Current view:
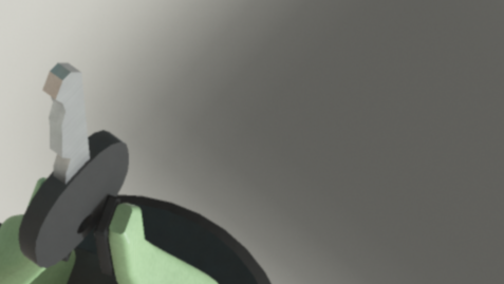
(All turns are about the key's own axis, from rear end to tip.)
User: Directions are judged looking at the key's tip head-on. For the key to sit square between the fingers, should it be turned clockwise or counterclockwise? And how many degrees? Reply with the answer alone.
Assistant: counterclockwise, 20°
